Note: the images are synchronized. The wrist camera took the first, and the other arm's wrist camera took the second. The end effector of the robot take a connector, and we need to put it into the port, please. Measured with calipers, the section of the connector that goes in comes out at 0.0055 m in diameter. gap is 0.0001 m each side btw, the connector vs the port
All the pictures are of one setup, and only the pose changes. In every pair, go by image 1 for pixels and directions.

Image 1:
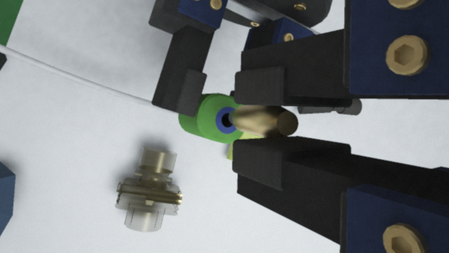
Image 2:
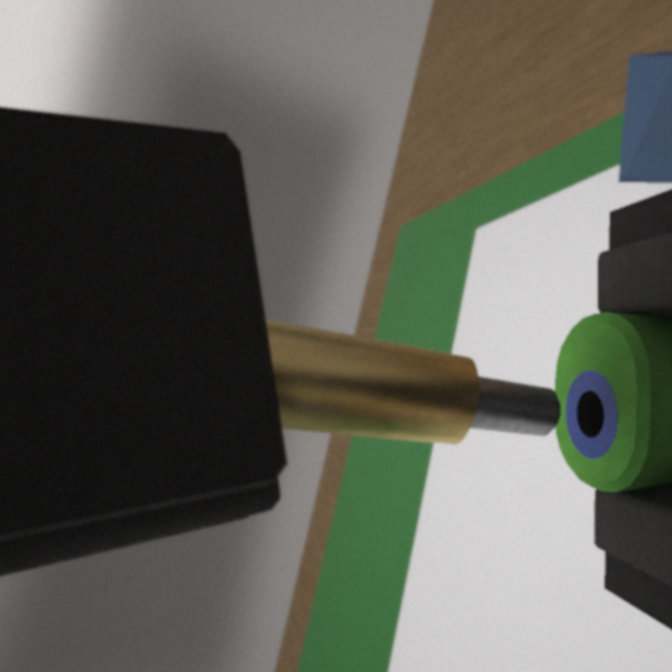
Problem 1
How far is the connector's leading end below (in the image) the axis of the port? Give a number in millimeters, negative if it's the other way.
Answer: -1.5
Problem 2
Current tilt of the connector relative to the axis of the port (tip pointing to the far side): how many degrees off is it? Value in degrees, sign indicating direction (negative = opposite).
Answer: +9.3
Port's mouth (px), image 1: [227, 120]
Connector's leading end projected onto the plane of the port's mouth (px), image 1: [227, 116]
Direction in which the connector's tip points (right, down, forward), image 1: [-0.31, 0.04, 0.95]

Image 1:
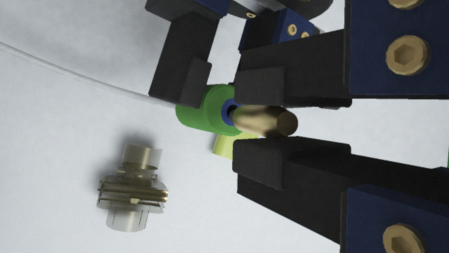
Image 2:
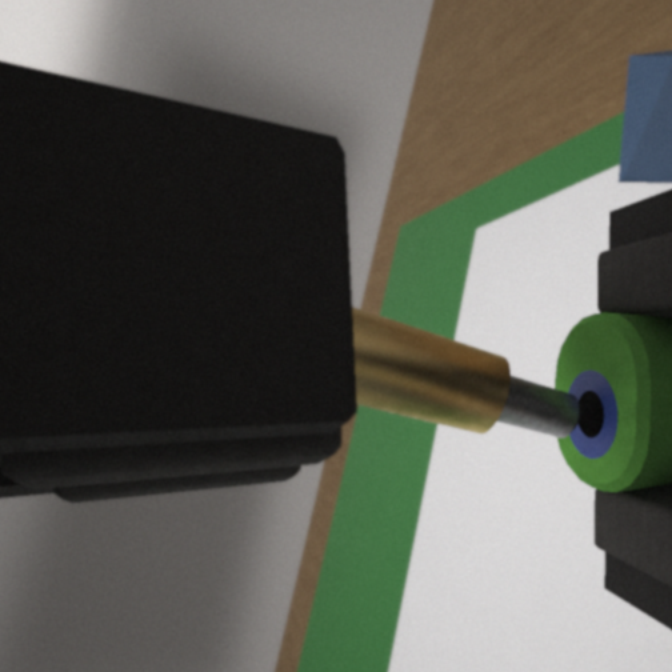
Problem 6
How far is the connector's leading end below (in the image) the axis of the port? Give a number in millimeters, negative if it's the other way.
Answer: +1.7
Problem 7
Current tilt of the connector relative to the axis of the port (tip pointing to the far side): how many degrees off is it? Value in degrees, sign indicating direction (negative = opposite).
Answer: +16.3
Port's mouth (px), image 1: [233, 112]
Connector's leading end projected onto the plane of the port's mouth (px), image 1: [232, 116]
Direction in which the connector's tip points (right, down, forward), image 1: [-0.30, 0.04, 0.95]

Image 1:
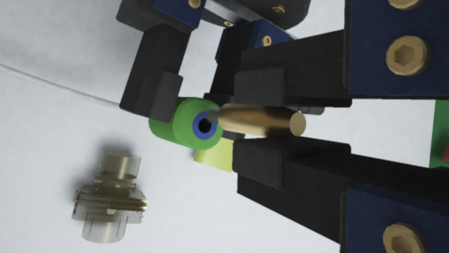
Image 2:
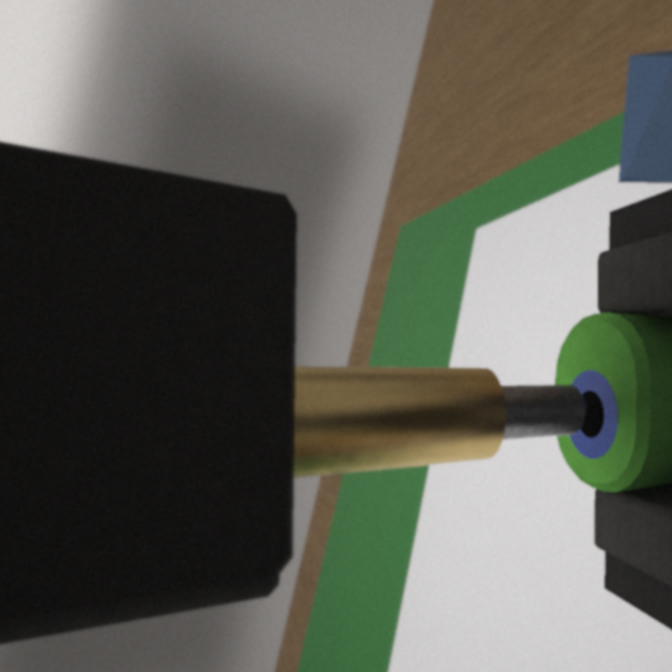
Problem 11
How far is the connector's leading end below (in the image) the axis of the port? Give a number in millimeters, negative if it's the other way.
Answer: -4.2
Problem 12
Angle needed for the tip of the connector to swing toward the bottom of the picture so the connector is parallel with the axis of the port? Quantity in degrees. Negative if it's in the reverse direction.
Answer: -0.1
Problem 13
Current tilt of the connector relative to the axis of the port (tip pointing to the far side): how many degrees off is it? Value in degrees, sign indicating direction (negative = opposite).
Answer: +0.2
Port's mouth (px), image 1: [205, 125]
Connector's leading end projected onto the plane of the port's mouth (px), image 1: [205, 114]
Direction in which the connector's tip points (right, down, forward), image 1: [-0.58, 0.01, 0.82]
